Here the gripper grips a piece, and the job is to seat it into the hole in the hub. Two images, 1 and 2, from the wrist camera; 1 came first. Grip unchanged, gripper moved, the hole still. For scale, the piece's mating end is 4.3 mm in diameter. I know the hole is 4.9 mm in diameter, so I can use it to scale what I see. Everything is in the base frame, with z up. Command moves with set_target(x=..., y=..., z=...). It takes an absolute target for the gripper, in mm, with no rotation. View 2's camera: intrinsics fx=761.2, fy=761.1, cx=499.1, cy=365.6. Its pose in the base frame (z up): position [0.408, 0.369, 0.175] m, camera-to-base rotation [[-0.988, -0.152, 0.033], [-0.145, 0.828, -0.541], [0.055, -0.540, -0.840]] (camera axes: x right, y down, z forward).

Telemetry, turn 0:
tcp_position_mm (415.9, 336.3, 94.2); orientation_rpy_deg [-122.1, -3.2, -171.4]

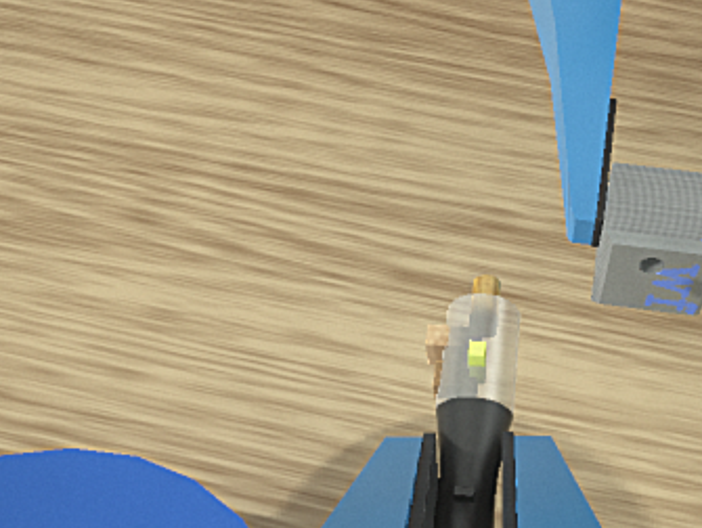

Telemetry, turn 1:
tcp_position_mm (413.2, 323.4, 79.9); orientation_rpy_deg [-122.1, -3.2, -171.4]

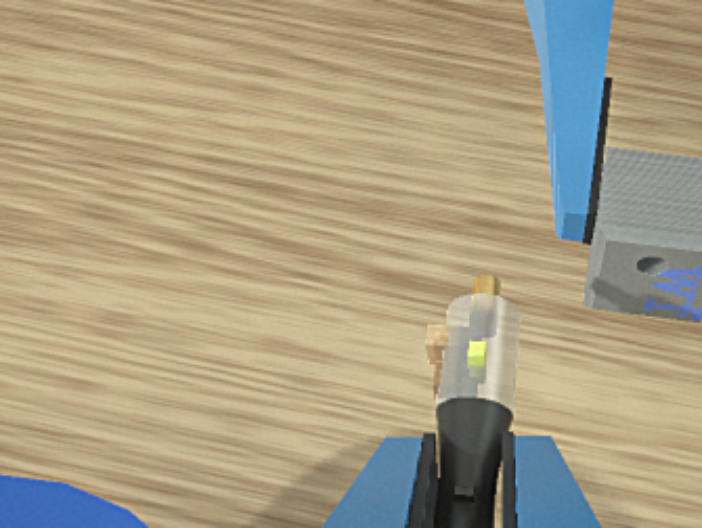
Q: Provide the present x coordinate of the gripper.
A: 413.2
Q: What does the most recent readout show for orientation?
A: [-122.1, -3.2, -171.4]
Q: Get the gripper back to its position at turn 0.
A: set_target(x=415.9, y=336.3, z=94.2)
